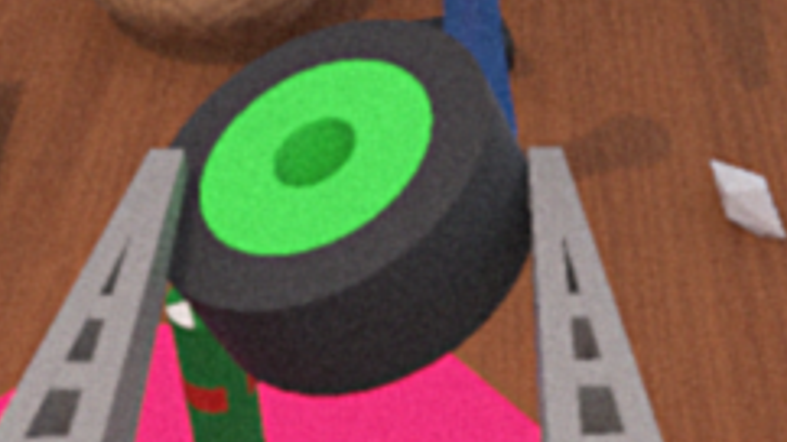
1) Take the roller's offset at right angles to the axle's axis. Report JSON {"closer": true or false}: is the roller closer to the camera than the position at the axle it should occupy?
{"closer": true}

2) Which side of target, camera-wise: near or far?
Near.

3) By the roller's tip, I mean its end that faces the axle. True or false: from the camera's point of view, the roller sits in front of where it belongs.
True

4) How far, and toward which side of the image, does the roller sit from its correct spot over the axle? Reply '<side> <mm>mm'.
right 21.1mm

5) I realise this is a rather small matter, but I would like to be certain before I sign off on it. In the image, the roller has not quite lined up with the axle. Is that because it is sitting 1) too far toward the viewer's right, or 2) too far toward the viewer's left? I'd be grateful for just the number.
1

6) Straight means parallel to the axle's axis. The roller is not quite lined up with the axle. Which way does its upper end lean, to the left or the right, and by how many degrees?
To the left, 21°

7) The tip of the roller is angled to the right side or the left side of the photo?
It is angled to the right side.
